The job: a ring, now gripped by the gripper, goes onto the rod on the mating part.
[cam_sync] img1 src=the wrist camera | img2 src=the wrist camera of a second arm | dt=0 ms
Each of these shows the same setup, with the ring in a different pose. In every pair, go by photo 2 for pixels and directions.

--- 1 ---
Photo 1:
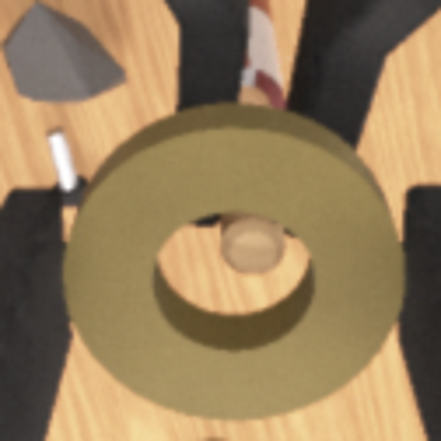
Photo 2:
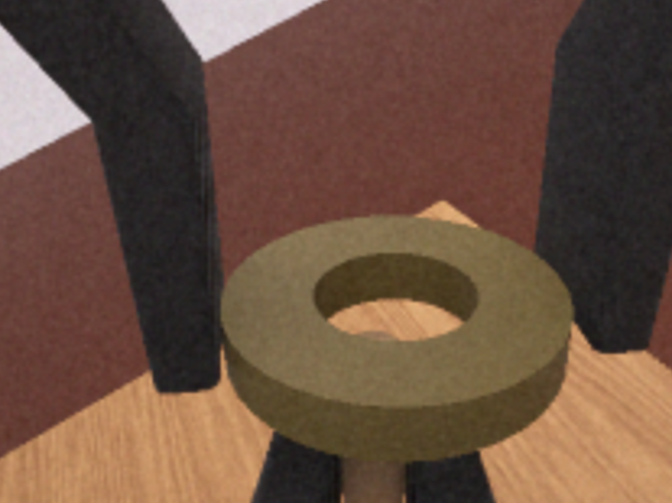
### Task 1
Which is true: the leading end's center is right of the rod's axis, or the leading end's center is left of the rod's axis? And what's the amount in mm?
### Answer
2.7 mm right
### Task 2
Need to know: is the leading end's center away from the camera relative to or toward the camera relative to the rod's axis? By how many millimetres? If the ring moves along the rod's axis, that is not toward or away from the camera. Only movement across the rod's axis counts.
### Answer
0.5 mm toward
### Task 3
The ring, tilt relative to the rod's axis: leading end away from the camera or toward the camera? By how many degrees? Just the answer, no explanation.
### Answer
0°
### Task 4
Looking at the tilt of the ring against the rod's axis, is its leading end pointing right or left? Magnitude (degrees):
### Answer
0°

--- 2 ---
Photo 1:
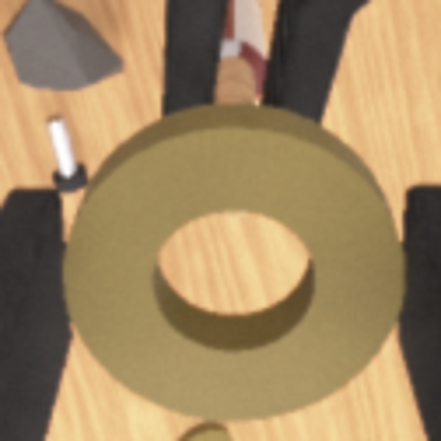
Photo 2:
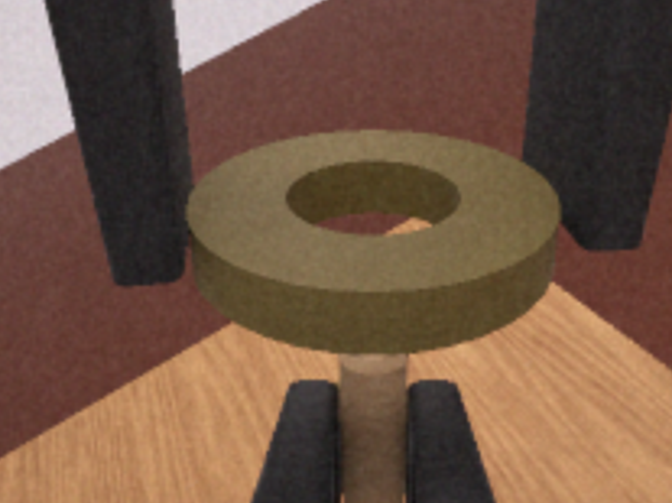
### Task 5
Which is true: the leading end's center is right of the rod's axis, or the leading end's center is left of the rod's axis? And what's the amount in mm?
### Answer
0.0 mm
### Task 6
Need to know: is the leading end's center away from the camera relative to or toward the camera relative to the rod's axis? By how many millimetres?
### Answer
0.0 mm
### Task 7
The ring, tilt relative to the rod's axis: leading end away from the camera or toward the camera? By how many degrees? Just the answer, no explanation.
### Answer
0°
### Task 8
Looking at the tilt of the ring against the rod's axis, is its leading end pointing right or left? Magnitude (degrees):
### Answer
0°

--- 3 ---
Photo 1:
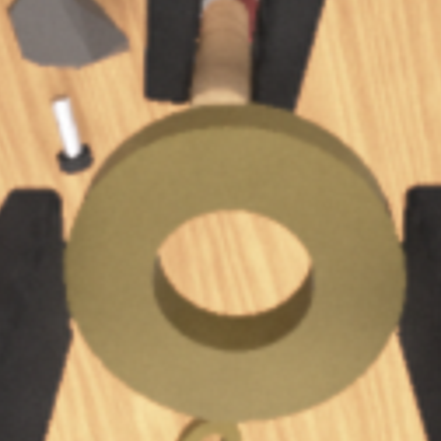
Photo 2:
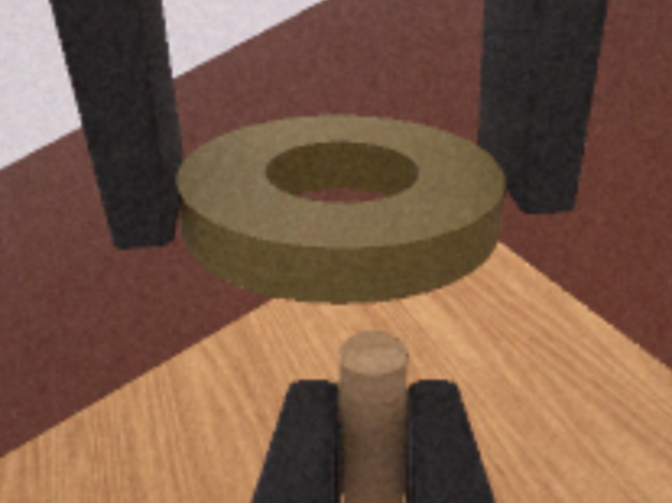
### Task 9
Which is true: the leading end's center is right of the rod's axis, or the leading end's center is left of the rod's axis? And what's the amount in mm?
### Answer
3.9 mm left
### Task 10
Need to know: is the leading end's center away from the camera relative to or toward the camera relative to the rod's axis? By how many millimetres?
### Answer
12.6 mm away
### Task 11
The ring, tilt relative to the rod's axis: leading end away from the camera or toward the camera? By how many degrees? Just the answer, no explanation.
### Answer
0°
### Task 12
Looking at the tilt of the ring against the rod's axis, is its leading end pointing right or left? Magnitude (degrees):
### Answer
1° left

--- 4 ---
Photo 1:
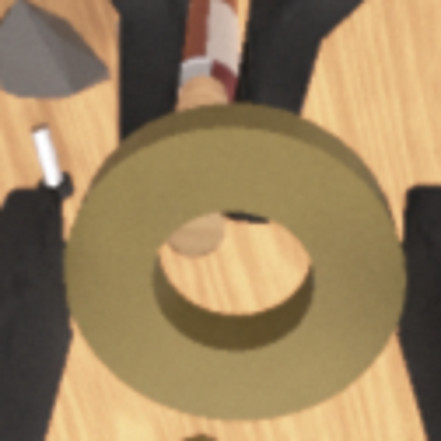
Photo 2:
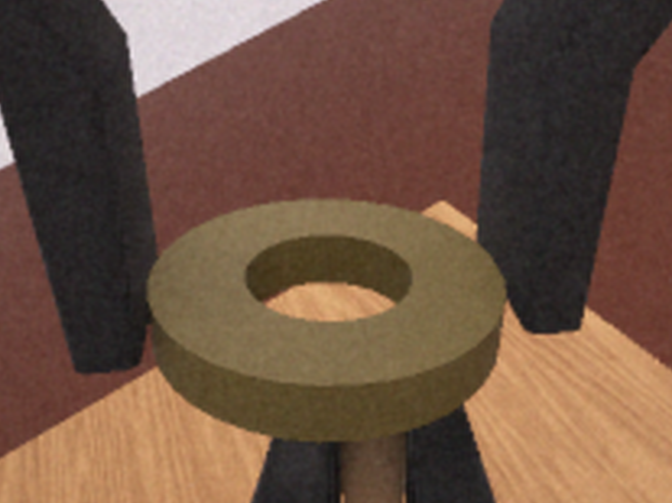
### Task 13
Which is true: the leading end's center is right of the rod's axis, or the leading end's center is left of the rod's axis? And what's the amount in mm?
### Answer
5.6 mm left
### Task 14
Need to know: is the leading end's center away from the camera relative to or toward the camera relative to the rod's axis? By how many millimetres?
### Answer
0.5 mm toward
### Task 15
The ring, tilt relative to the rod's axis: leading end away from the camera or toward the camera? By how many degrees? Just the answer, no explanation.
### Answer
0°
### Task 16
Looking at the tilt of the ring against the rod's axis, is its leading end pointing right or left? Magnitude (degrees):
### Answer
2° left

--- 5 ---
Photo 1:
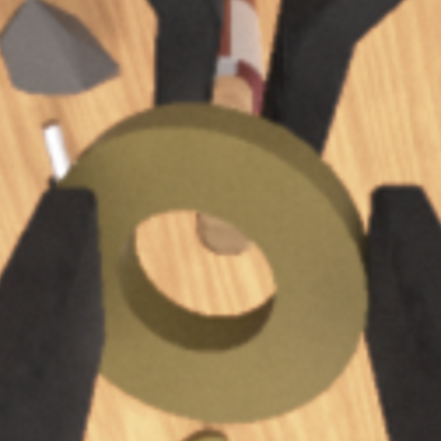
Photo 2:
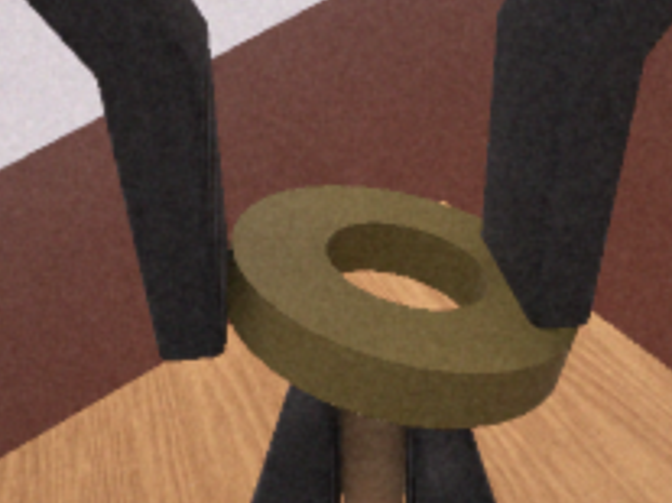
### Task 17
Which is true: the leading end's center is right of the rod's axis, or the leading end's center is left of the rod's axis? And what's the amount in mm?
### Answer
2.5 mm right
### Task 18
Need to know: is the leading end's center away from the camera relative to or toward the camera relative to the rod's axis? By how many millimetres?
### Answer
0.3 mm toward
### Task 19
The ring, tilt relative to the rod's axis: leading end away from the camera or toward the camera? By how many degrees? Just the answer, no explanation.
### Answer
2° toward
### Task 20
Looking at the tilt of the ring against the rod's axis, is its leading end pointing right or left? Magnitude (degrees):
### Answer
13° left
